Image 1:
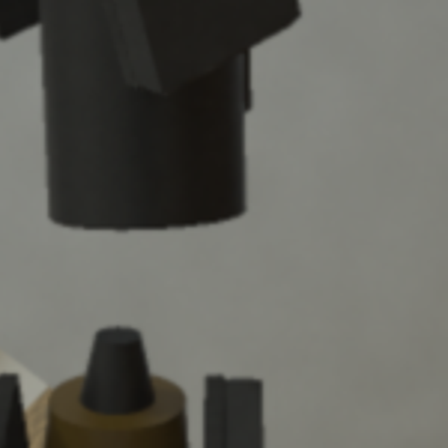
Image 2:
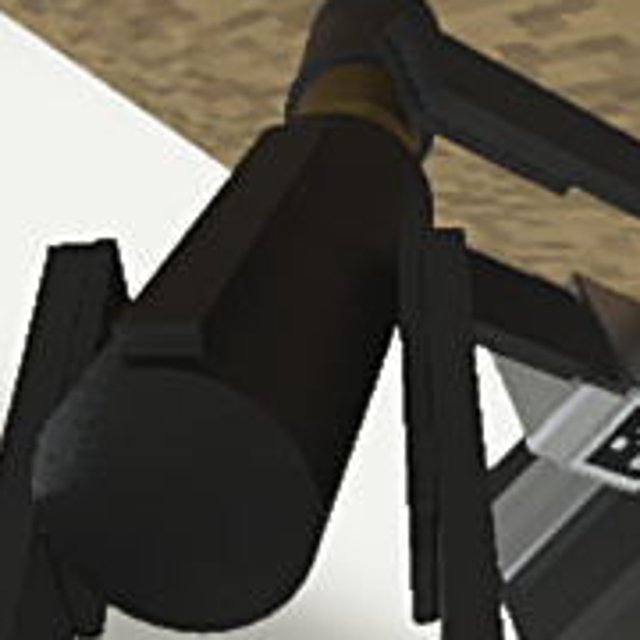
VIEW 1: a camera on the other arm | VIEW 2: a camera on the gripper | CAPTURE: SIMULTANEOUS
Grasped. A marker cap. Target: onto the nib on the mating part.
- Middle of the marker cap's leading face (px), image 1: x=148, y=215
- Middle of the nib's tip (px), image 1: x=118, y=334
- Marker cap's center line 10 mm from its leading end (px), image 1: x=144, y=115
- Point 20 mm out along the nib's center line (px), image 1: x=120, y=140
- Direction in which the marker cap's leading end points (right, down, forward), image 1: [0.03, 1.00, 0.09]
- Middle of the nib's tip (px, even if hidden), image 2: x=347, y=182
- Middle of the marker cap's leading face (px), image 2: x=337, y=202
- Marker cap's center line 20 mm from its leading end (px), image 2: x=286, y=298
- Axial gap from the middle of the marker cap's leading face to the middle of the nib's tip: 12 mm
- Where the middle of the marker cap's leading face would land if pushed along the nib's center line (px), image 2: x=347, y=154
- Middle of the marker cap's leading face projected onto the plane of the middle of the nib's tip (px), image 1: x=146, y=328

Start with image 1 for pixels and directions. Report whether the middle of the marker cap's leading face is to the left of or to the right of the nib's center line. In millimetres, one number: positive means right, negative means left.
3

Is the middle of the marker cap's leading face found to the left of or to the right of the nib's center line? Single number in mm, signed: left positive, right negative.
-3

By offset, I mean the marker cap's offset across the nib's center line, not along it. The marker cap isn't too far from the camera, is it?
Yes, it is.

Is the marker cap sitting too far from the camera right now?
Yes

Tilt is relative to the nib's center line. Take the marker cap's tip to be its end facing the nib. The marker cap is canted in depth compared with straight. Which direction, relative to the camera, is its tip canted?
Toward the camera

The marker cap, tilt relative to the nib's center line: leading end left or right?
Right

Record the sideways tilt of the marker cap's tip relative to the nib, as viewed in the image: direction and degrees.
Right, 3°

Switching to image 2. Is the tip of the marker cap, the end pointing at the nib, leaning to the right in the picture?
Yes

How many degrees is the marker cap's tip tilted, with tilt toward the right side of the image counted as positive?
8°
